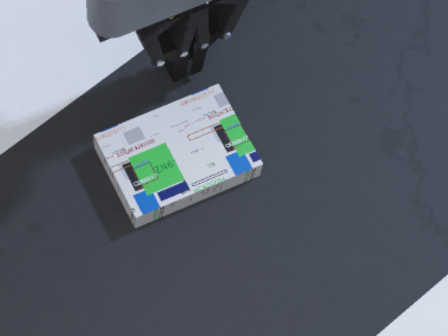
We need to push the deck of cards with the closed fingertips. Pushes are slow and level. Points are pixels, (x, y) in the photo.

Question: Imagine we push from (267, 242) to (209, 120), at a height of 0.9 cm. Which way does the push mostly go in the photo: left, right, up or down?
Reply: up

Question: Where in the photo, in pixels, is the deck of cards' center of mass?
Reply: (177, 155)

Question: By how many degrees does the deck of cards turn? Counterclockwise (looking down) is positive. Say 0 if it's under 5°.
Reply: 45
